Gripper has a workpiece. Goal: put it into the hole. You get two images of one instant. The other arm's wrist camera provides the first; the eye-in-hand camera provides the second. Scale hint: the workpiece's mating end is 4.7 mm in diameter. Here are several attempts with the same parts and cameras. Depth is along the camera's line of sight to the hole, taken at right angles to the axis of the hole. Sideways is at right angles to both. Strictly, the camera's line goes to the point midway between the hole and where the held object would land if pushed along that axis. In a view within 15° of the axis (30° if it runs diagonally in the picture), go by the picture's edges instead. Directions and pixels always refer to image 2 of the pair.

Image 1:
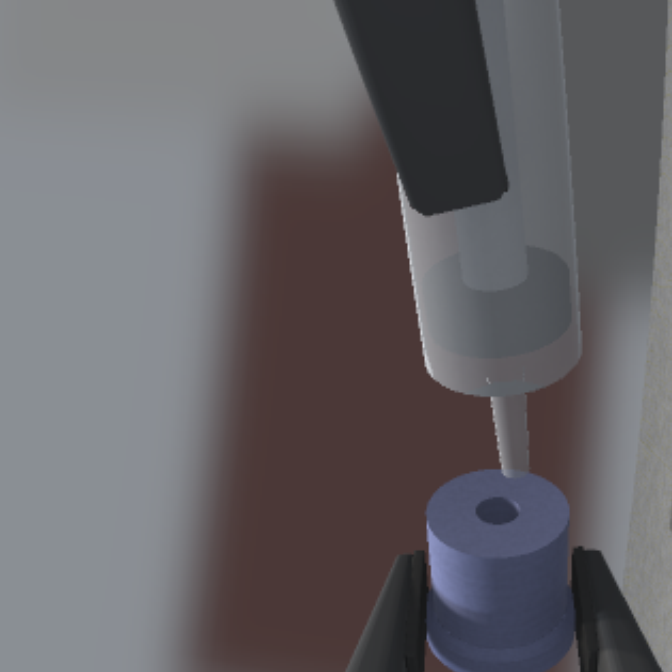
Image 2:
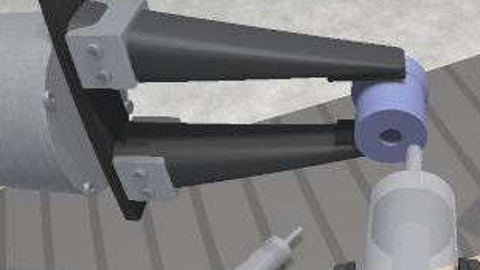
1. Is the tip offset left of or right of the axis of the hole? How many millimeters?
right, 6 mm
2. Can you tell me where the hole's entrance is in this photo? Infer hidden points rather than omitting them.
[390, 137]

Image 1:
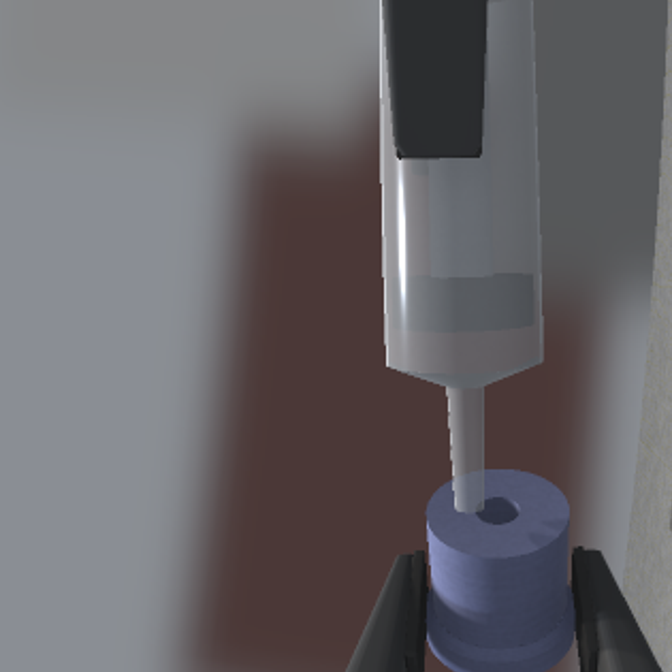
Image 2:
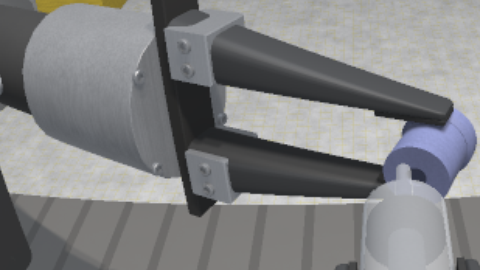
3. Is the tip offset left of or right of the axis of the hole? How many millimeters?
left, 4 mm
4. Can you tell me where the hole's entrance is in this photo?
[416, 177]

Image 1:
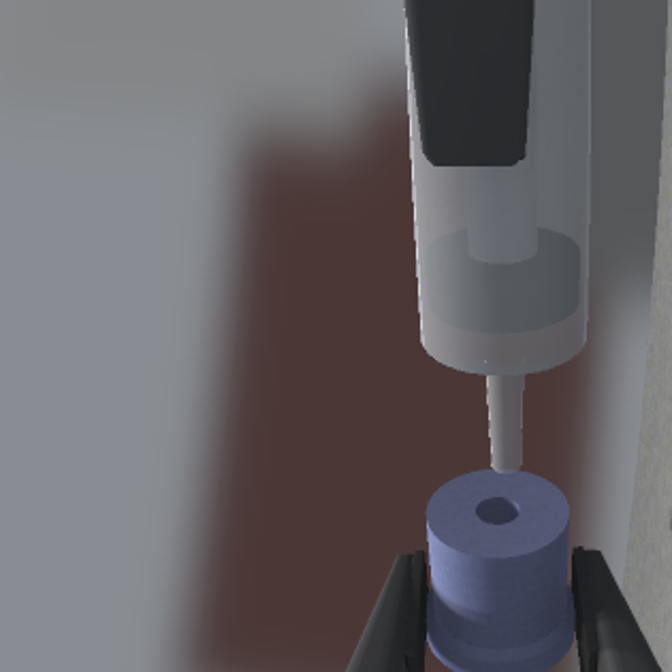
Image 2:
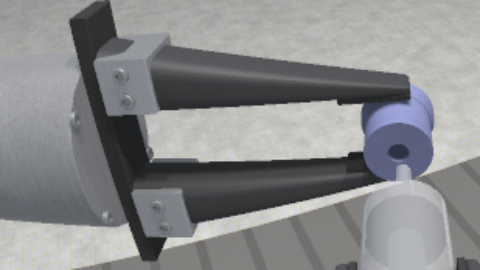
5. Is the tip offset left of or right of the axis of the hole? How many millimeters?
right, 1 mm
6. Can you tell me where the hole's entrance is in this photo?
[398, 153]

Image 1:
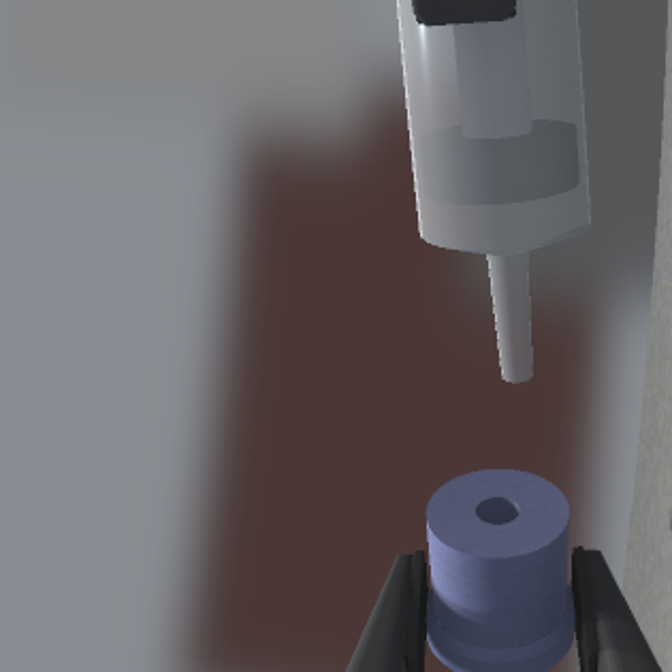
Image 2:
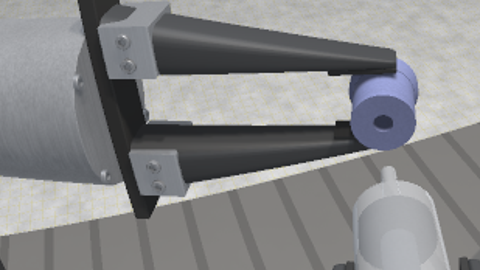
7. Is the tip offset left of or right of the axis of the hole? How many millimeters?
right, 1 mm
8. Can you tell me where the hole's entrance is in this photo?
[383, 123]

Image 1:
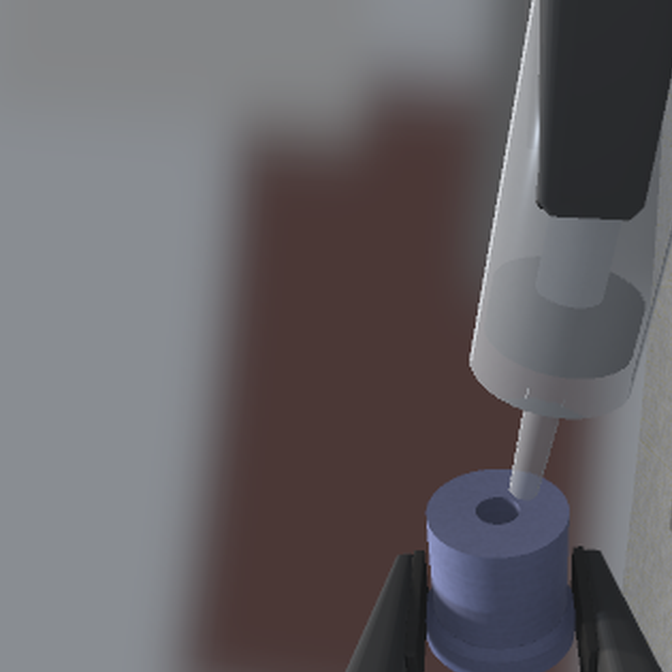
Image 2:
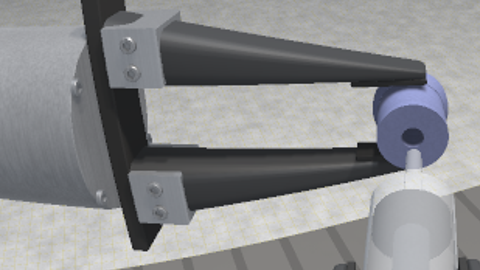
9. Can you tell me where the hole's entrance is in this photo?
[412, 137]
